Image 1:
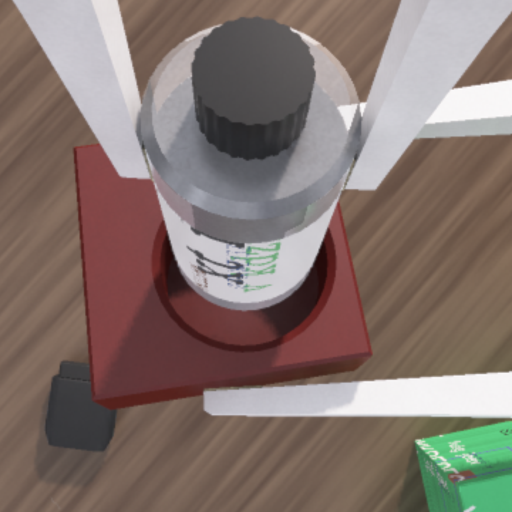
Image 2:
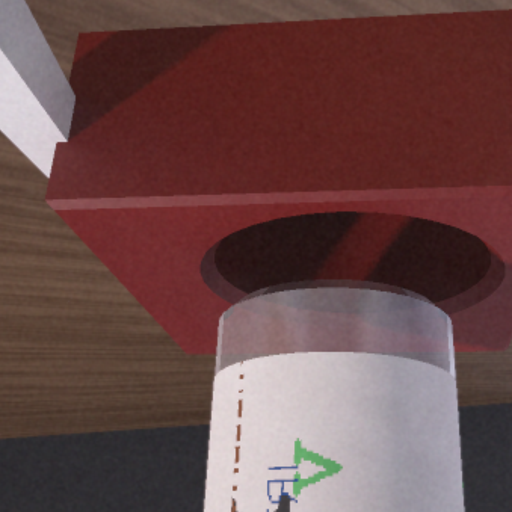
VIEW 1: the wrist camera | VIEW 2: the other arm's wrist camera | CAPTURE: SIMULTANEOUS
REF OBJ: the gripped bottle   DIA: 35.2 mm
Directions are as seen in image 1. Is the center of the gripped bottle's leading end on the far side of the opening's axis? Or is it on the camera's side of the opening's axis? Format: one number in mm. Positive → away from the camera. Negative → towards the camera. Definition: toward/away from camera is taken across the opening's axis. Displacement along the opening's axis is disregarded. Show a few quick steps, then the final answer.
Image 1: leading end at (244, 241), opening at (244, 258)
Image 2: leading end at (335, 316), opening at (351, 279)
Let g be the gap along the axis, d the offset away from image 1's camera, and s the offset to the right in image 1
s ≈ 0.0 mm
In image 1 it looks 4.1 mm out along the axis: 0.28 g + 0.96 d = 4.1
In image 2 it looks 5.7 mm out along the axis: 0.93 g - 0.05 d - 0.37 s = 5.7
Solving: g = 6.3 mm, d = 2.4 mm
Answer: +2.4

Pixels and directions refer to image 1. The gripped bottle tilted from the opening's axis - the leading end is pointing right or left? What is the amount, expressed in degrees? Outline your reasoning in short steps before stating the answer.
Leading end at (244, 241)
50 mm back along its center line: (248, 161)
If it were straight, that would be at (249, 160)
The difference has a component of 0.2 px left
At about 5.46 px/mm, that's 0.2 / 5.46 = 0.0 mm
Its tail end leans asin(0.0 / 50) = 0° that way
Answer: 0°

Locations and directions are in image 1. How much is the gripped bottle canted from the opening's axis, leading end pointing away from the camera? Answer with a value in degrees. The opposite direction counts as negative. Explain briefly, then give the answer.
Leading end at (244, 241)
50 mm back along its center line: (248, 161)
If it were straight, that would be at (249, 160)
The difference has a component of 1.7 px towards the camera
At about 5.0 px/mm, that's 1.7 / 5.0 = 0.3 mm
Its tail end leans asin(0.3 / 50) = 0° that way
Answer: 0
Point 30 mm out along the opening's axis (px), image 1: (246, 219)
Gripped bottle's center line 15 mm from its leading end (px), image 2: (334, 416)
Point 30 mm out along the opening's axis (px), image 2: (350, 479)
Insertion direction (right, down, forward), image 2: [0.02, -0.90, 0.44]
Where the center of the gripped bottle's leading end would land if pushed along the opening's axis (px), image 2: (335, 278)
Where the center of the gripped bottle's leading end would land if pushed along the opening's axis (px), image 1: (244, 249)
